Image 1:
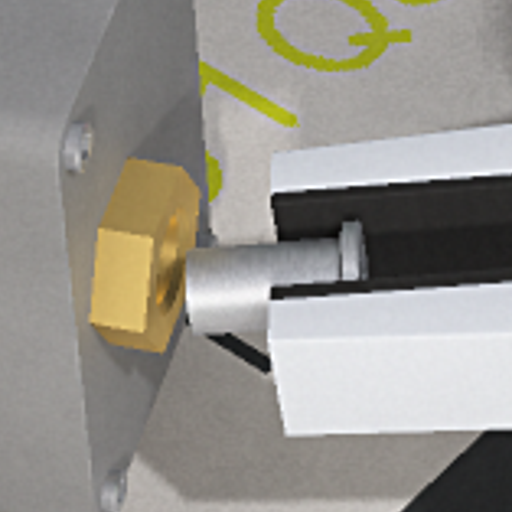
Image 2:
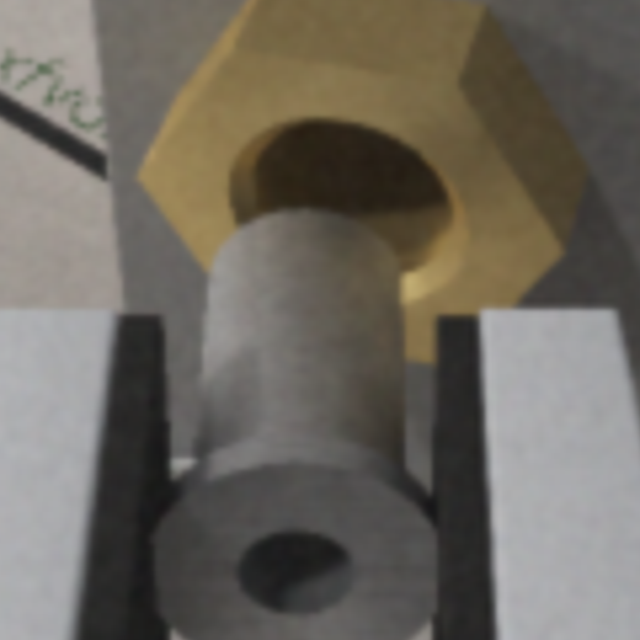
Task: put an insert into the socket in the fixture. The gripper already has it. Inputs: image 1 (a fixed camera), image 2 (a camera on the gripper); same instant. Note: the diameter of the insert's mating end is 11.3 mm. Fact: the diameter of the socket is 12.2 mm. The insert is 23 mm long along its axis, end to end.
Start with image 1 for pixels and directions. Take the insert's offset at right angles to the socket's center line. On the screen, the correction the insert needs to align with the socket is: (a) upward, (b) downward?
(a) upward
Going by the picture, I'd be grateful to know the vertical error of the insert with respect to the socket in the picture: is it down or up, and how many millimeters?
Down, 4 mm
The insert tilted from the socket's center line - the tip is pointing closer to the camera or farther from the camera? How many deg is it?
6° closer
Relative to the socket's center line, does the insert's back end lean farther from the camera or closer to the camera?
farther
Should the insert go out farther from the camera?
No
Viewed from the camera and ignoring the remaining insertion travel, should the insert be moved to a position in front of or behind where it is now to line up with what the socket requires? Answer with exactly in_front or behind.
in_front
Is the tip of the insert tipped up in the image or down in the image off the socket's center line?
down
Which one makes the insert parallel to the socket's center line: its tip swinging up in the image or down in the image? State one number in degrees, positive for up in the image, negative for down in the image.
15
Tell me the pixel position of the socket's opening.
(172, 260)
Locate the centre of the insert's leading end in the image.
(191, 292)
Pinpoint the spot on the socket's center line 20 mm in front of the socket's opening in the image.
(321, 287)
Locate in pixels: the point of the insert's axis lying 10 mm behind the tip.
(267, 286)
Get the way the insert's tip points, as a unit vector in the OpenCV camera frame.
[-0.99, 0.08, 0.08]
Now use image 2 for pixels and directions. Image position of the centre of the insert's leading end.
(306, 286)
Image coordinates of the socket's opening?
(346, 214)
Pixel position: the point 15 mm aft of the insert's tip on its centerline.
(300, 468)
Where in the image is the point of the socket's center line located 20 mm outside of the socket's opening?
(244, 470)
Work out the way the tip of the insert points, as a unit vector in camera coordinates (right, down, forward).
[0.00, -0.53, 0.85]
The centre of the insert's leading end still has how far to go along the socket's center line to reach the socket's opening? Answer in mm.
3 mm
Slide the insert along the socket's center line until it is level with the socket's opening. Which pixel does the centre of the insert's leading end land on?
(319, 252)
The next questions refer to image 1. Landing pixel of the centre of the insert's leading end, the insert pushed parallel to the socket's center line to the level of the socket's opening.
(170, 288)
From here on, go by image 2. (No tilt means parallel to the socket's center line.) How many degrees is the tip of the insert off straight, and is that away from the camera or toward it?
9°, away from the camera
